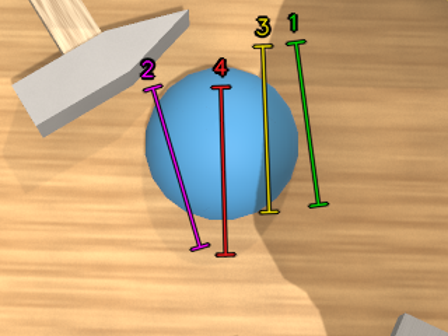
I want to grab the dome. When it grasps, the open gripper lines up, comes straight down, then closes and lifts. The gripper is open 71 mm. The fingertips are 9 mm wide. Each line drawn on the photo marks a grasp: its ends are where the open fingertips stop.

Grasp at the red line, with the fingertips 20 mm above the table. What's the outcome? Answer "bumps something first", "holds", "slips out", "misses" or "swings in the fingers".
bumps something first
